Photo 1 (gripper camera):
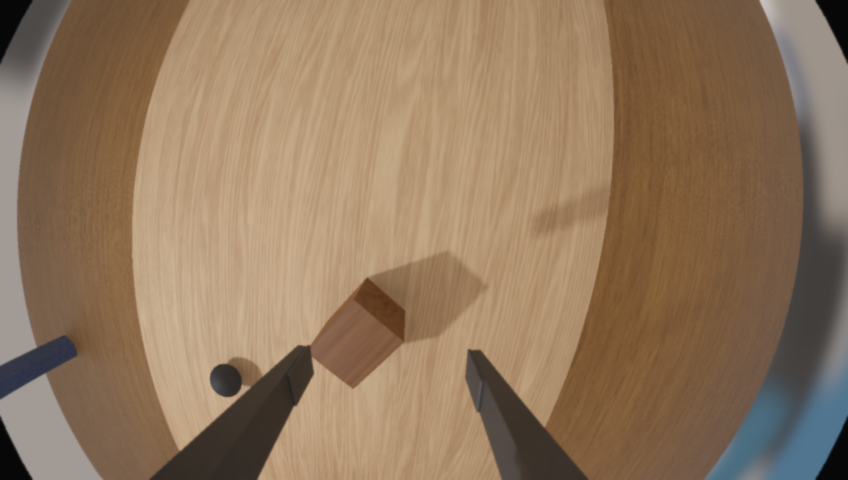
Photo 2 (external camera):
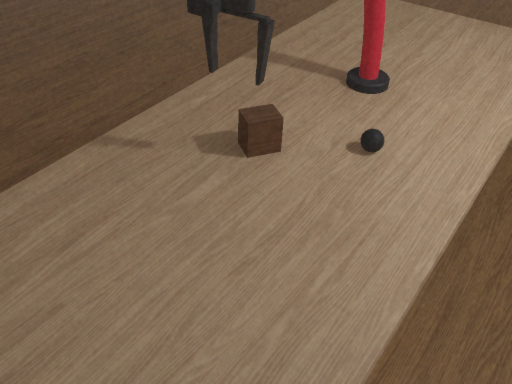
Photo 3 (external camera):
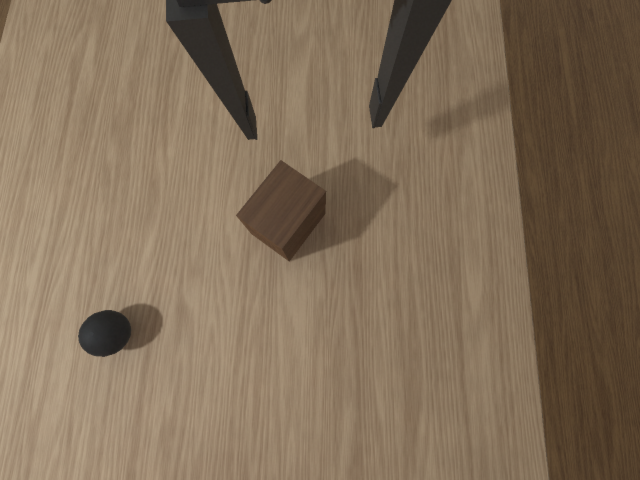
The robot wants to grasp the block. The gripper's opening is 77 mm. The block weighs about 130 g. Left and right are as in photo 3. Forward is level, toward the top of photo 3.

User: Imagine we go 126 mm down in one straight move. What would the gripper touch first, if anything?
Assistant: The block
